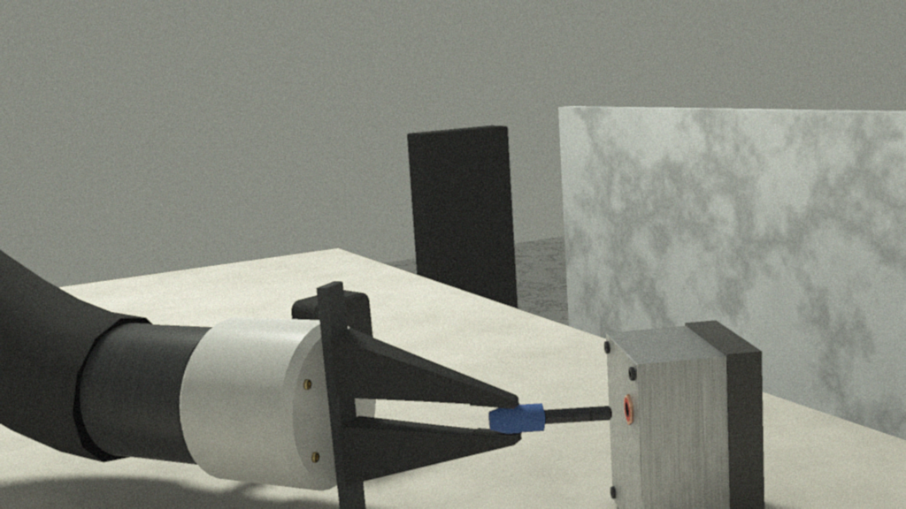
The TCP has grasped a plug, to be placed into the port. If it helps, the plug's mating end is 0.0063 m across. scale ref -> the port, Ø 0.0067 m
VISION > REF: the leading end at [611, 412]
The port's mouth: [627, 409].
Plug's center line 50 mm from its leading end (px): [496, 420]
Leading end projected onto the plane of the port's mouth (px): [627, 411]
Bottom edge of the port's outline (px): [628, 417]
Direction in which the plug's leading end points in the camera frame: [0.99, -0.05, 0.10]
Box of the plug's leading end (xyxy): [609, 407, 612, 417]

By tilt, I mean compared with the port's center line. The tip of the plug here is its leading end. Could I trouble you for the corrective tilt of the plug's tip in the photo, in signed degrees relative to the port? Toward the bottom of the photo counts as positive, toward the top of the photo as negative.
-2°

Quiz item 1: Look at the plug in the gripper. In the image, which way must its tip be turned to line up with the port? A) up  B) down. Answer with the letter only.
A
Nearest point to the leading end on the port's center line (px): [611, 411]
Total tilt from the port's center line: 2°
